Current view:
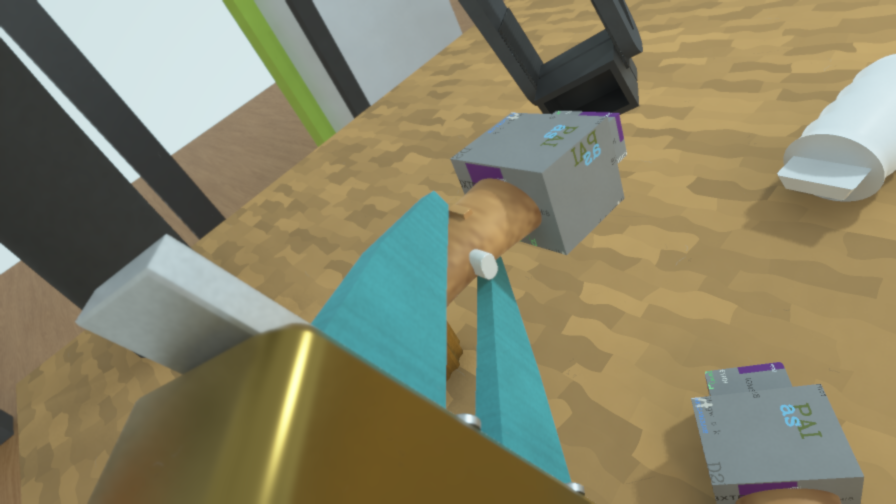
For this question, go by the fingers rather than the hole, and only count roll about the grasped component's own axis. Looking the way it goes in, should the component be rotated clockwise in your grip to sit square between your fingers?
No
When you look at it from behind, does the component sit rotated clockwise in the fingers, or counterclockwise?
clockwise
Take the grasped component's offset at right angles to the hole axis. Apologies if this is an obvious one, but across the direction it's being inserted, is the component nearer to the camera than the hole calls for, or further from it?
nearer
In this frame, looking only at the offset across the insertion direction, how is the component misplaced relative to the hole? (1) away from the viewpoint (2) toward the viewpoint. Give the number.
2
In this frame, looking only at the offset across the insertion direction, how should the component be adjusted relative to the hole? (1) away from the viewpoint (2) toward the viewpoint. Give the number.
1
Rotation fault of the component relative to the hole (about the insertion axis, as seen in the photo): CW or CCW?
CW
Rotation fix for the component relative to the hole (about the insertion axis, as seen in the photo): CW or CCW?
CCW
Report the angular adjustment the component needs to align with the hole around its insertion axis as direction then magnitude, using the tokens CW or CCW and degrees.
CCW 12.6
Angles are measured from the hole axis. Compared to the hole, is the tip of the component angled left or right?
Right.
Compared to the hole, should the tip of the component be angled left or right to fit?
Left.
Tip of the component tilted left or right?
Right
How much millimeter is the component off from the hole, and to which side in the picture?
2 mm to the right
